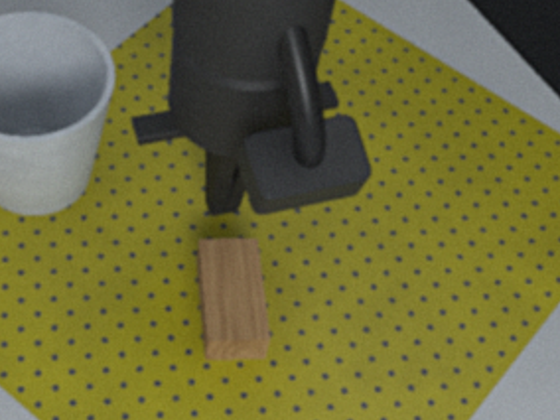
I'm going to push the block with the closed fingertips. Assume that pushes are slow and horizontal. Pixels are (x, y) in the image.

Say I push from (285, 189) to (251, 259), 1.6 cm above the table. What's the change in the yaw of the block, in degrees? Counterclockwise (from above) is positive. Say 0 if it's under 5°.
0
